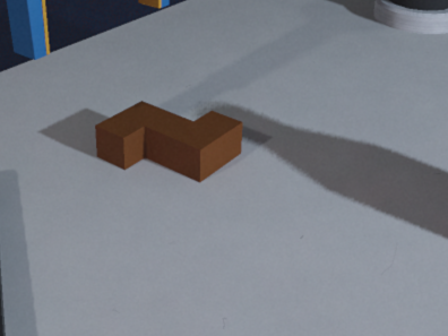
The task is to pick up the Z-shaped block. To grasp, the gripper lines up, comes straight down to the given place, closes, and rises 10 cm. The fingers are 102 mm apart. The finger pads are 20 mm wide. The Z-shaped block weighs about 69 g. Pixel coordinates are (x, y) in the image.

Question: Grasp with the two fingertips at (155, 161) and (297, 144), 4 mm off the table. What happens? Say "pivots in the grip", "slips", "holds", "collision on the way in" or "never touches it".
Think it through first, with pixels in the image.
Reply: Way in: a finger hits the Z-shaped block at (151, 127).
Answer: collision on the way in
